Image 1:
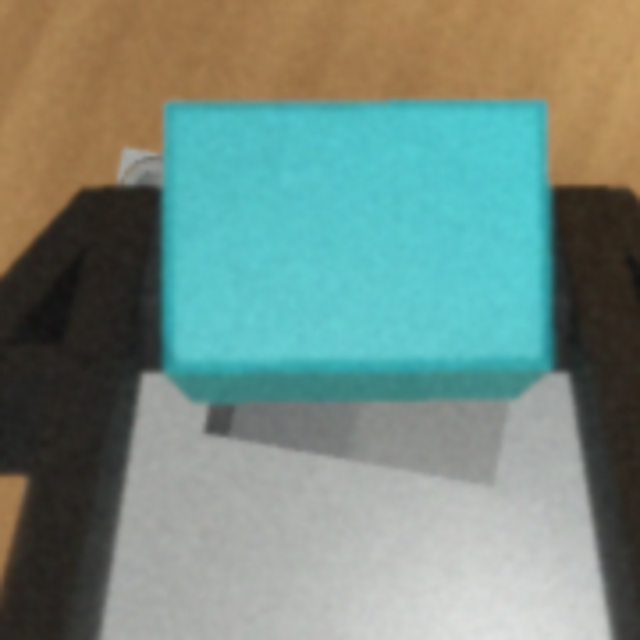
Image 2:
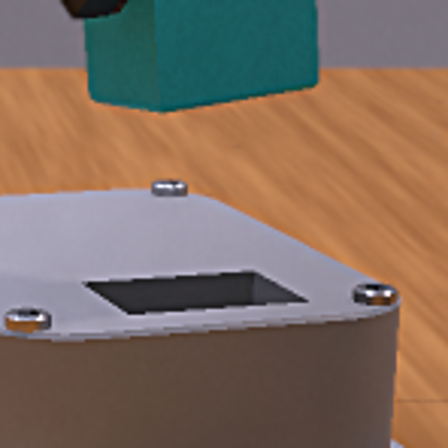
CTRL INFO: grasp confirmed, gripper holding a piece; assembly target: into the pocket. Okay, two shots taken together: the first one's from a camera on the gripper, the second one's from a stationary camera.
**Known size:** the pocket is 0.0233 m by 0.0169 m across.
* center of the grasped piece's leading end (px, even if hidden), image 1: (352, 289)
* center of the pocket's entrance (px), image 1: (367, 355)
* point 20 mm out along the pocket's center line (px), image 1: (352, 314)
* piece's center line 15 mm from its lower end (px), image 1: (354, 261)
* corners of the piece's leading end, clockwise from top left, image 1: (201, 187), (500, 185), (504, 391), (202, 394)
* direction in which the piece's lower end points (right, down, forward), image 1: [-0.01, 0.15, 0.99]
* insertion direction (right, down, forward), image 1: [0.06, 0.21, 0.98]
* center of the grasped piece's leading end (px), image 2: (204, 95)
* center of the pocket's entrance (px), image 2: (194, 292)
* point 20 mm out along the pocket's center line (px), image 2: (199, 124)
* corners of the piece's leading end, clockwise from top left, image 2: (96, 102), (242, 78), (312, 88), (163, 113)
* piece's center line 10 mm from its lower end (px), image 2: (199, 7)
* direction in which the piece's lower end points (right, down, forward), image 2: [0.07, 0.92, 0.39]
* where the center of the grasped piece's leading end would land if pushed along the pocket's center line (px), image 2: (197, 294)
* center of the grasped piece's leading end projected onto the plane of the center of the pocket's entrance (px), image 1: (370, 341)

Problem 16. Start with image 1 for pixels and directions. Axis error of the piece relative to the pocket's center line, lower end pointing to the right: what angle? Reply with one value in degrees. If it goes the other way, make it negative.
-4

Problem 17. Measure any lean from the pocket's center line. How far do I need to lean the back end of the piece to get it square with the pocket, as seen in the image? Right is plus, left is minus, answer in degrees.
-4°

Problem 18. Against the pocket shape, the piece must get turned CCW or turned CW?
CW

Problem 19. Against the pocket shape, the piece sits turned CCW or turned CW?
CCW

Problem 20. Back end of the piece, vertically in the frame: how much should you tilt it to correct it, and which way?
4°, up

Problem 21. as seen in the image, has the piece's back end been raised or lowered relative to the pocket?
it's been lowered.

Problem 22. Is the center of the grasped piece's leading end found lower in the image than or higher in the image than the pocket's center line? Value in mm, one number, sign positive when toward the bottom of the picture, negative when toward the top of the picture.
-1.2

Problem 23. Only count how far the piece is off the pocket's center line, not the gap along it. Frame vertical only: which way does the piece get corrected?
Toward the bottom

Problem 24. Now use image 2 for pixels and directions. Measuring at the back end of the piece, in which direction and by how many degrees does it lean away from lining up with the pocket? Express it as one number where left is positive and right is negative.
+5°

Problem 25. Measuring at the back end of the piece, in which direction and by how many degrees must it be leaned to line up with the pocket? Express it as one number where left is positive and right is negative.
-5°

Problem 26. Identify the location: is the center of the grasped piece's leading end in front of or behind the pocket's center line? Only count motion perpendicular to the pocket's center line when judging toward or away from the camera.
in front

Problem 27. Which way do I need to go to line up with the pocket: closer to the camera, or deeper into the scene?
Deeper into the scene.
